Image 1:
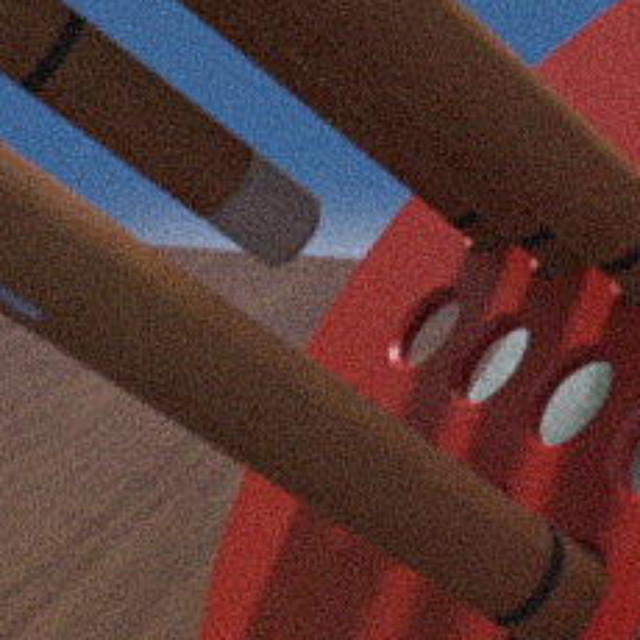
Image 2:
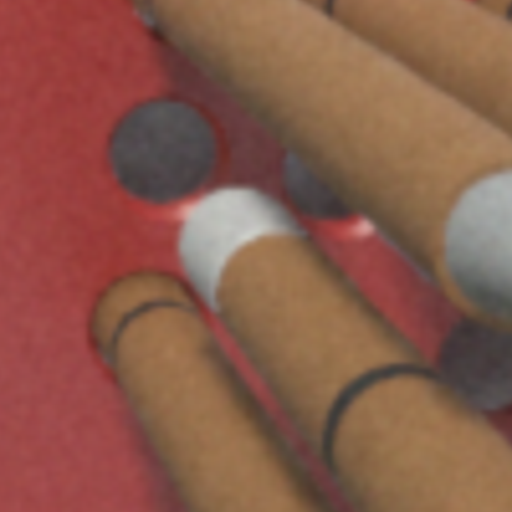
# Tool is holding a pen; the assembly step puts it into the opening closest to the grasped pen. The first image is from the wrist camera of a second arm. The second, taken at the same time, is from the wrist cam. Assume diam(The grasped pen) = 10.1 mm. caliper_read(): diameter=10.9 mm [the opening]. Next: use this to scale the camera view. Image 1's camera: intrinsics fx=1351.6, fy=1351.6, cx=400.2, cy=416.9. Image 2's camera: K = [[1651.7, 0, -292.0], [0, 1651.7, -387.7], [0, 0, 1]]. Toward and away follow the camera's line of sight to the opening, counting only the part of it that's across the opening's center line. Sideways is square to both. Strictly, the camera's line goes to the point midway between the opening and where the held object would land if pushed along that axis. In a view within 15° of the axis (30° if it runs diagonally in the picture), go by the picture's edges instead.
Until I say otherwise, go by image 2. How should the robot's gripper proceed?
It's lined up and straight, so push it straight in.
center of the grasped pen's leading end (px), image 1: (297, 236)
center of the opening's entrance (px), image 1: (423, 327)
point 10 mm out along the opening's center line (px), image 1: (365, 283)
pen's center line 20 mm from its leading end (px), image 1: (160, 134)
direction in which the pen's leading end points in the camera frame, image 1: [0.72, 0.50, 0.48]
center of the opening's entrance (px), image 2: (167, 158)
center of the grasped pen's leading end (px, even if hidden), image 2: (234, 242)
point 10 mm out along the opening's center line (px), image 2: (198, 194)
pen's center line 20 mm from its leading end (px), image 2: (321, 346)
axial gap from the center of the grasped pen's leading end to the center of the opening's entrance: 20.6 mm
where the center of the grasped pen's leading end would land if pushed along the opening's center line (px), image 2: (168, 162)
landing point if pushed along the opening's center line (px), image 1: (422, 330)
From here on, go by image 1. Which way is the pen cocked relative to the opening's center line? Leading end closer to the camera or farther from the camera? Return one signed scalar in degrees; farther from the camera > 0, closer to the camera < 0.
0
